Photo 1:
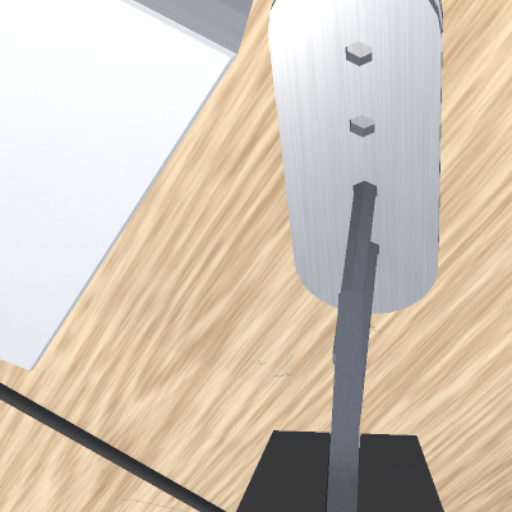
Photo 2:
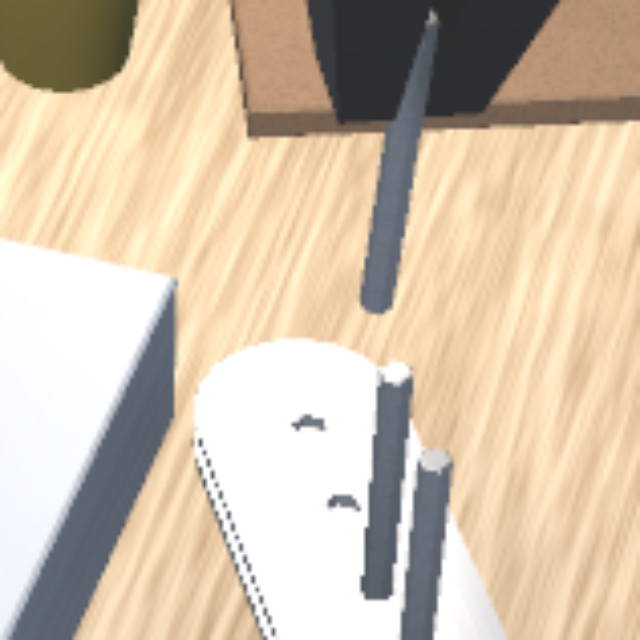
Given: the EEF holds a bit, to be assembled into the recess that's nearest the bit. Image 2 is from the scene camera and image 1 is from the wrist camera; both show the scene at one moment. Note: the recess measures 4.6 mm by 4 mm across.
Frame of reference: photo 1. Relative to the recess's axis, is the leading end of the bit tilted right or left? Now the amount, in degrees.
left, 3°

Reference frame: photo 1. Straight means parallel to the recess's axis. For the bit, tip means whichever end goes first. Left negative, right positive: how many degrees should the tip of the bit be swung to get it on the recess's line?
3°

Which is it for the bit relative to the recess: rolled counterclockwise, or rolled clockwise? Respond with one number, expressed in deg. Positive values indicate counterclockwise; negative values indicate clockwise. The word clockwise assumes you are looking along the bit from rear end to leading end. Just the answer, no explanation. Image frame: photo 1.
-4

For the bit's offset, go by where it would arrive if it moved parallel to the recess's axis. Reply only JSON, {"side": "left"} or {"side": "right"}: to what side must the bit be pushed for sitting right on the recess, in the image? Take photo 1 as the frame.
{"side": "left"}

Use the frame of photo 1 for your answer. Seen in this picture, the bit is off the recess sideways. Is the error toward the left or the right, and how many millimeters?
Toward the right, 1.6 mm

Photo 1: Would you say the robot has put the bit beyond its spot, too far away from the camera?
Yes

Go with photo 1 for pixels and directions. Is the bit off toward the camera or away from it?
away
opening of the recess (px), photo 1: x=362, y=126
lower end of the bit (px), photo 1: x=351, y=297
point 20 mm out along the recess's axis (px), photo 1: x=350, y=212
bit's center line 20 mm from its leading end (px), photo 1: x=345, y=418
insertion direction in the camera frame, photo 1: [0.06, -0.68, 0.73]
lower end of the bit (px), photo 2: x=375, y=305
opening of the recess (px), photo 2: x=342, y=506
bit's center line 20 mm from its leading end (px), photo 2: x=396, y=170
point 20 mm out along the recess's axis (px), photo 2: x=351, y=389
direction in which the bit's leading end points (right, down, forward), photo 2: [-0.05, 0.65, 0.76]
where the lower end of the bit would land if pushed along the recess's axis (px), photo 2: x=358, y=514
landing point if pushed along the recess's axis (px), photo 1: x=371, y=135
